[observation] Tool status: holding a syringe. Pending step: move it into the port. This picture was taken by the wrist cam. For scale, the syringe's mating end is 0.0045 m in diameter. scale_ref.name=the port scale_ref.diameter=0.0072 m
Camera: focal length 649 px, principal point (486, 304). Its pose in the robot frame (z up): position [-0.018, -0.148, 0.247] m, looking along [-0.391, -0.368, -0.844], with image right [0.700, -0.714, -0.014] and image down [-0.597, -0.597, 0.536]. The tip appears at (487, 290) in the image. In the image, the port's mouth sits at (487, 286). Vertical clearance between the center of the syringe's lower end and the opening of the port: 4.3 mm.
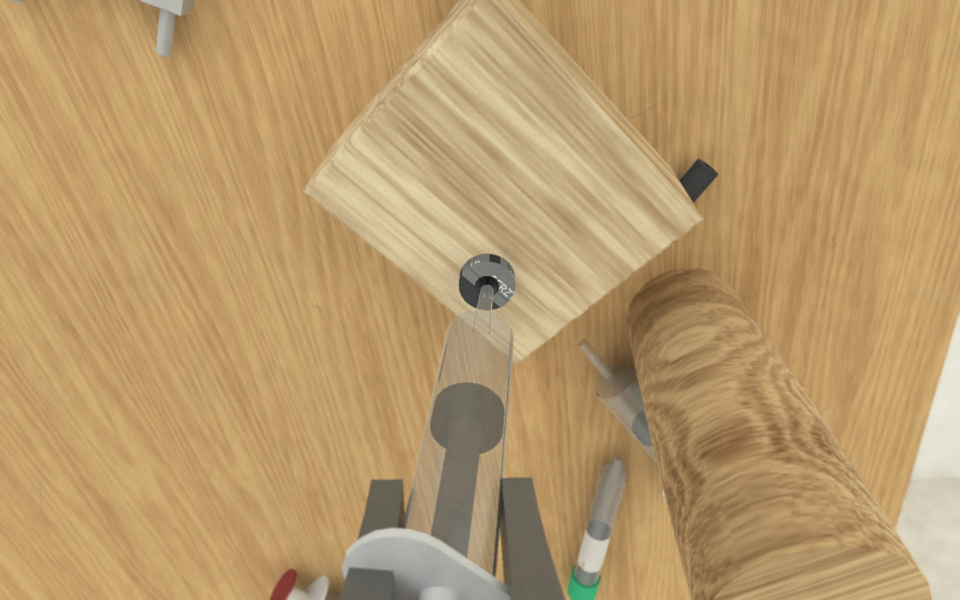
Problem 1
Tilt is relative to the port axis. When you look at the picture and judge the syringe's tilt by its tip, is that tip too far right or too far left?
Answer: The tip is too far right.
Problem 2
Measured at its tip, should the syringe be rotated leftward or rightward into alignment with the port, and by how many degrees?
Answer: Leftward, 4°
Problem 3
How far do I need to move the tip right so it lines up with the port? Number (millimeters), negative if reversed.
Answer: -0.1
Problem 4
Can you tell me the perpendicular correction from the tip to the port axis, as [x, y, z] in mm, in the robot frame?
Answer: [-1.0, -0.9, 0.0]
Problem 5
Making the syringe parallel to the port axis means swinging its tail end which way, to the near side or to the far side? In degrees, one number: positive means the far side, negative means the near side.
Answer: -1
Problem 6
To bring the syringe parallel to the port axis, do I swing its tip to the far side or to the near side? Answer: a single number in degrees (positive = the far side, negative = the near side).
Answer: 1
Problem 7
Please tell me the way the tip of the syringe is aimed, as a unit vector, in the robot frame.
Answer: [0.06, -0.04, -1.00]
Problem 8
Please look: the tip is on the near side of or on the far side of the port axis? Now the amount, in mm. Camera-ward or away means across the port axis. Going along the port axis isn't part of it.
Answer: 1.3 mm to the near side
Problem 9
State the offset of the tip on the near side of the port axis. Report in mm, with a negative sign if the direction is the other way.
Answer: 1.3
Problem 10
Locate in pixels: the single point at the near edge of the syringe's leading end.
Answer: (487, 284)
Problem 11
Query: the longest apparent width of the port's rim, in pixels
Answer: 25
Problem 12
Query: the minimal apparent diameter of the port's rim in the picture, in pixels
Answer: 21
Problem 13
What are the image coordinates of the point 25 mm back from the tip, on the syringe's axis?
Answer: (479, 342)
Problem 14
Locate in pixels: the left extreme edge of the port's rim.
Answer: (474, 286)
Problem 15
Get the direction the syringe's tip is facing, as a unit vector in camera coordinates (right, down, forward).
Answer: [0.08, -0.55, 0.83]
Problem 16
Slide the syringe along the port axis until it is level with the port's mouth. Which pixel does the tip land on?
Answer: (487, 282)
